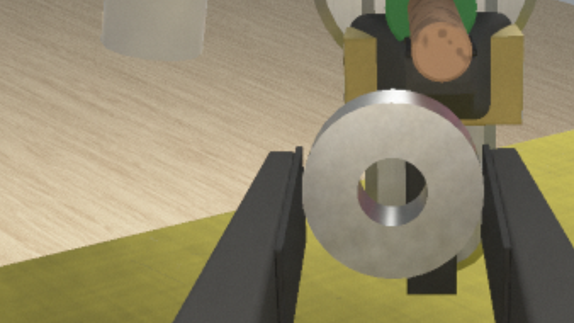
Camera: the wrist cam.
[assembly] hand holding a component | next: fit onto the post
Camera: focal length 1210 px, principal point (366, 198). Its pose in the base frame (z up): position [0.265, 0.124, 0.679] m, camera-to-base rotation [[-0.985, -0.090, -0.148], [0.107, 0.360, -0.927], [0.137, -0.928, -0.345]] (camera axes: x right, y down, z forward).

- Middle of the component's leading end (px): (393, 174)
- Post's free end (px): (442, 52)
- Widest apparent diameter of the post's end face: 53 px
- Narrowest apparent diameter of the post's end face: 52 px
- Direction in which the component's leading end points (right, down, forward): [0.03, -0.26, 0.96]
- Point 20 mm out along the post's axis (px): (448, 79)
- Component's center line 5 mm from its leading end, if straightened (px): (393, 184)
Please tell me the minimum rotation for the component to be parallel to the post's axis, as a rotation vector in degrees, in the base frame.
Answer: [0, 0, 1]
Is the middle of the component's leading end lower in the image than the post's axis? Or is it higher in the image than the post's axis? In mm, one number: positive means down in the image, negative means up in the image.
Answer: 15.7
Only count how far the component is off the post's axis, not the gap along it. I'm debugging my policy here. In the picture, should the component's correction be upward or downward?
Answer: Upward
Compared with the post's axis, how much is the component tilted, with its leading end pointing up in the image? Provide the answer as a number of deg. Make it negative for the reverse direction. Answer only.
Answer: -1
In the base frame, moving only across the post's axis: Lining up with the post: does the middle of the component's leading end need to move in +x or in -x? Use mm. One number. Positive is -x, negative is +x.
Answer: 4.3
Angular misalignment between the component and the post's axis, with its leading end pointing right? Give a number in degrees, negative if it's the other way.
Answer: 1
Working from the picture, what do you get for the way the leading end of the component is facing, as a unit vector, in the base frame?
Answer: [-0.15, -0.98, -0.08]
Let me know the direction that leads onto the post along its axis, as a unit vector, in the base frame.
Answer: [-0.14, -0.99, -0.08]
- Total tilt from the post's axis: 1°
